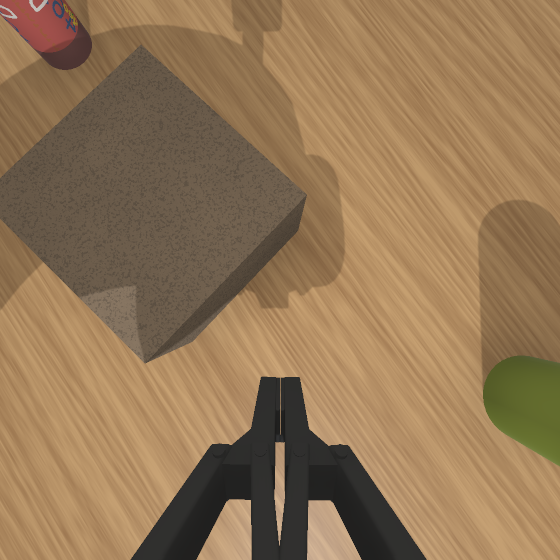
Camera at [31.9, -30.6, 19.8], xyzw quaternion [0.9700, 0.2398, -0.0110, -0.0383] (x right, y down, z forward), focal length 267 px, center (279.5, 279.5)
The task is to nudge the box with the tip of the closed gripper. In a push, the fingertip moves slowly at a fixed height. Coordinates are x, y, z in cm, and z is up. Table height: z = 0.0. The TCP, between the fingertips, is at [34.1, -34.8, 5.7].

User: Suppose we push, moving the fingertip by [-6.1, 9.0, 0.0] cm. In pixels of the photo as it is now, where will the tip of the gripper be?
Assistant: [258, 188]

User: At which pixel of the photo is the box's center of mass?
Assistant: [170, 217]

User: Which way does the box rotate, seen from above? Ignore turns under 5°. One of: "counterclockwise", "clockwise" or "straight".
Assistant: counterclockwise

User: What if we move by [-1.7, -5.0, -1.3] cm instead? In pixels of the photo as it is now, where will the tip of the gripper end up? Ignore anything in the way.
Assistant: [209, 452]

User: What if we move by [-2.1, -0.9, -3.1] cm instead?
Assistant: [244, 372]

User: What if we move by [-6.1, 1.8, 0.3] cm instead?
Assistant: [191, 306]

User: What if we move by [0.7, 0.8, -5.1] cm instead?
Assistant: [294, 363]

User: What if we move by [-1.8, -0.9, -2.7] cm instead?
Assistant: [247, 377]

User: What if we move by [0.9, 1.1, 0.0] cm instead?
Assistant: [306, 382]
